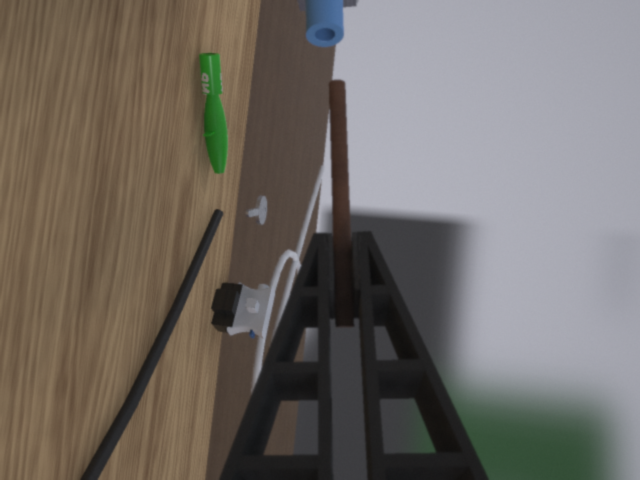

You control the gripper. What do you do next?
Move the gripped peg 3.0 mm to the left and 1.5 mm away from the viewer. Then slide it straight in.
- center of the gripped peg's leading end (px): (337, 83)
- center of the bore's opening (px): (325, 35)
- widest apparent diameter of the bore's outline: 20 px
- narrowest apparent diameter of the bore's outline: 13 px
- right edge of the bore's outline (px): (335, 34)
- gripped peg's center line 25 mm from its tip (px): (339, 169)
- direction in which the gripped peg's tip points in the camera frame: [-0.02, -0.97, 0.23]
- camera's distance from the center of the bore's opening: 15.0 cm
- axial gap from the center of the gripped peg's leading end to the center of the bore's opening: 16.5 mm
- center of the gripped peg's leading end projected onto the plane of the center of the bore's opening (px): (335, 31)
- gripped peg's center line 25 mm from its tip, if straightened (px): (339, 169)
